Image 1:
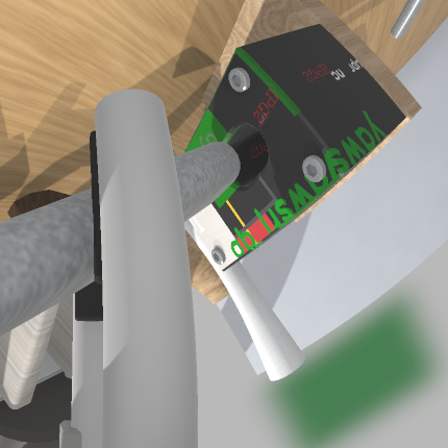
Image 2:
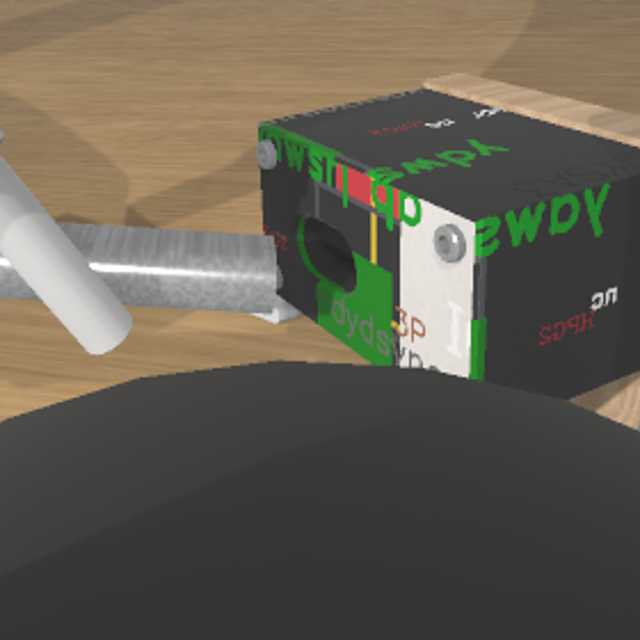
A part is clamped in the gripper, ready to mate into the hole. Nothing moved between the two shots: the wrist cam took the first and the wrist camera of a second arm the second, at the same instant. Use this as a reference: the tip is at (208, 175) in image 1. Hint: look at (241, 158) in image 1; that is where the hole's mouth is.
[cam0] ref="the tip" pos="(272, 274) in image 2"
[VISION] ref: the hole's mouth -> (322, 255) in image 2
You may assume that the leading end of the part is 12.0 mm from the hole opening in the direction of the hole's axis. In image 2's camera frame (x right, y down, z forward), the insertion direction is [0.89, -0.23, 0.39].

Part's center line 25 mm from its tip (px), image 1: (162, 200)
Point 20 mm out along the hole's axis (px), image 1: (188, 186)
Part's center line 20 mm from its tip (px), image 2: (168, 267)
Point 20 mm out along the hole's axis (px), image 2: (232, 280)
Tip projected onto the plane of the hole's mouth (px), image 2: (324, 259)
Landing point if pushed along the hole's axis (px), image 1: (238, 158)

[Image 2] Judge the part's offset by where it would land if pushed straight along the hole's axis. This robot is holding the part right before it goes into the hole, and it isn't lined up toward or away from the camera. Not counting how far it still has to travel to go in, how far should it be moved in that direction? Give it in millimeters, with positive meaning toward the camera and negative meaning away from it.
-1 mm

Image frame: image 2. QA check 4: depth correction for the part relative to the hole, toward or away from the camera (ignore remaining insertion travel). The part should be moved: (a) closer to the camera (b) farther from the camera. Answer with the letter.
b

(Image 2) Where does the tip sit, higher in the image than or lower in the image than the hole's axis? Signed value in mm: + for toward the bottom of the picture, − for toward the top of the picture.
+1

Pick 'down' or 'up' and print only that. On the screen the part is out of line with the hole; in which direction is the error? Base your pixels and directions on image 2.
down

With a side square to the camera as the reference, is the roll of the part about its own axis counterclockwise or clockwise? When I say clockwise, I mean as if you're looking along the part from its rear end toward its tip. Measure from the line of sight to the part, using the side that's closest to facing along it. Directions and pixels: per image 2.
Clockwise

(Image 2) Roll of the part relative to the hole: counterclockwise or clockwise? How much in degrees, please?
0 degrees

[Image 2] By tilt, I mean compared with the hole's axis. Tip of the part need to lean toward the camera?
No

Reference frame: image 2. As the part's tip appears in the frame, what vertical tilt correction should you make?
Tip tilted up

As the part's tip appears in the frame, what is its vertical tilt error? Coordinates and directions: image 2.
Tip tilted down

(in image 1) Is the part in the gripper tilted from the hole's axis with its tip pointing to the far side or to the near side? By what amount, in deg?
28 degrees to the far side

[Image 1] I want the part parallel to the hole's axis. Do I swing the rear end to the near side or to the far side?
Far side
